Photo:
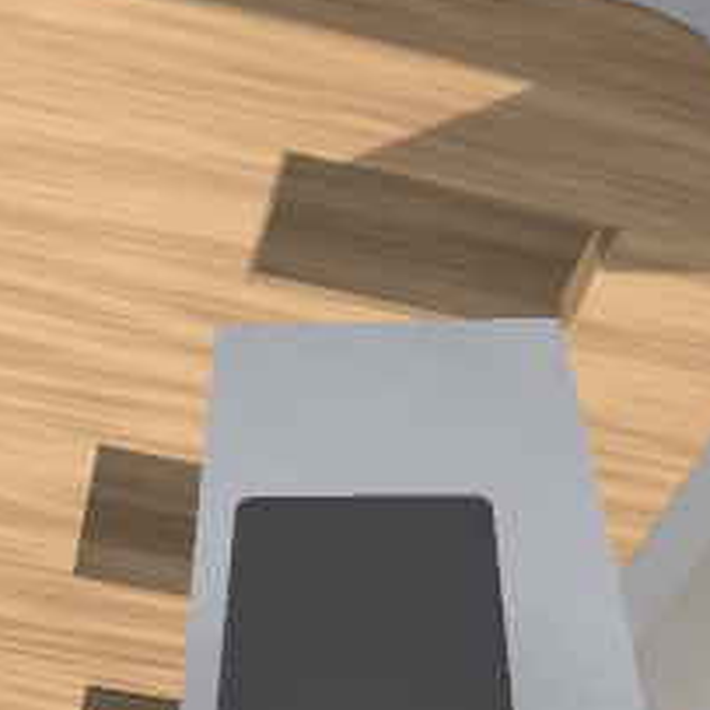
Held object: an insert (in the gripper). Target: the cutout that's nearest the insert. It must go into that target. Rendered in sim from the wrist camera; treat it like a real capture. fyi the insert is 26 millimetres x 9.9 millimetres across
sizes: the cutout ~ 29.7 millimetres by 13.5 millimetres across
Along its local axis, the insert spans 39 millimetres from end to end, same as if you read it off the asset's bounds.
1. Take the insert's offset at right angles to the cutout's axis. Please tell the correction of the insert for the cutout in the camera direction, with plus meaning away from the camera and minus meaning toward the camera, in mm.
+1.8 mm
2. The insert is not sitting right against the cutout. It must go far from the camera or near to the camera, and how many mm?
Far from the camera, by 1.8 mm.
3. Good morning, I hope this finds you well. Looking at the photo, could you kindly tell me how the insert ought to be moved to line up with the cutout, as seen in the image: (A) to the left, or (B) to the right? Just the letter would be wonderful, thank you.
B
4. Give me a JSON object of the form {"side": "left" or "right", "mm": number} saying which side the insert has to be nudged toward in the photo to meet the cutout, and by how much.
{"side": "right", "mm": 4.3}
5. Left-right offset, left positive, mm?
4.3 mm
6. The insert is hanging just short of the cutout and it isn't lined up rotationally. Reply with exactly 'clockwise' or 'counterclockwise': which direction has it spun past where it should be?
counterclockwise
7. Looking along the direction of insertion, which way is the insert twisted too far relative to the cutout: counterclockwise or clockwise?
counterclockwise
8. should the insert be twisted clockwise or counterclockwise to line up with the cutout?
clockwise
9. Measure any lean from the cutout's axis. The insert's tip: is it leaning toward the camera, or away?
away
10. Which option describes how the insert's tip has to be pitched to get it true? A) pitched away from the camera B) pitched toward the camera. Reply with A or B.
B
